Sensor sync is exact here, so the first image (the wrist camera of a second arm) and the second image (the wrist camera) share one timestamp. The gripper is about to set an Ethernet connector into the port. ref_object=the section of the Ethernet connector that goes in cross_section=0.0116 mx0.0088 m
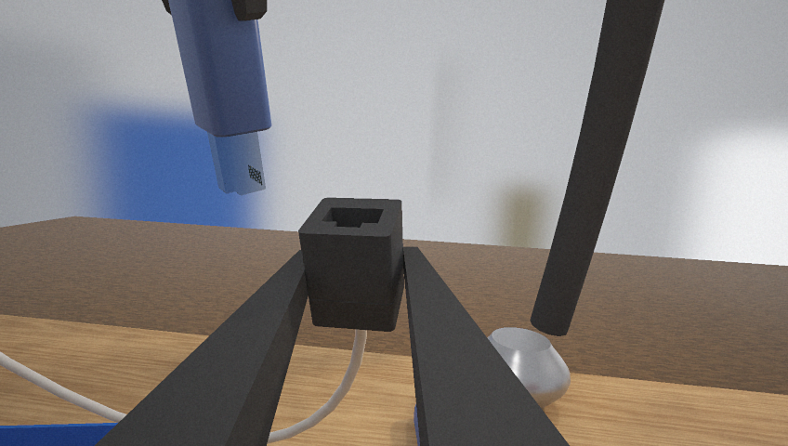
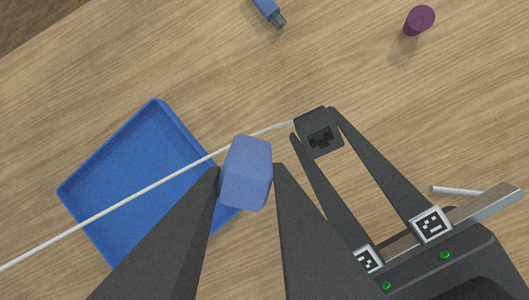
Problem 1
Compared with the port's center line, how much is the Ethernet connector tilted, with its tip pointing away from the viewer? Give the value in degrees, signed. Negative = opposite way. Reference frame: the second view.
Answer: 0.5
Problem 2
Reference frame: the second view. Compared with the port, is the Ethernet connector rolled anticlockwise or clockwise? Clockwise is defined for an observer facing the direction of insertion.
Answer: Clockwise
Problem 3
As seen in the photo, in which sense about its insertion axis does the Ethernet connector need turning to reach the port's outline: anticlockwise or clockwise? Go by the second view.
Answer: anticlockwise
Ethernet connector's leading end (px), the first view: (243, 186)
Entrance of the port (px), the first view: (353, 215)
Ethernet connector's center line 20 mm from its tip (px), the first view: (229, 105)
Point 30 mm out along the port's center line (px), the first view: (340, 66)
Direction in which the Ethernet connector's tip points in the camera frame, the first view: [0.00, 0.89, 0.46]
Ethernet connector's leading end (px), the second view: (251, 142)
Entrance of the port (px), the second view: (320, 137)
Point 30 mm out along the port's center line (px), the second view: (332, 158)
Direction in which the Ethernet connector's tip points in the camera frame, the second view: [0.01, -0.30, 0.95]
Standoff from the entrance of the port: 1 mm
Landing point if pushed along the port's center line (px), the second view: (251, 141)
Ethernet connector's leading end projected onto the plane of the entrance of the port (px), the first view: (244, 189)
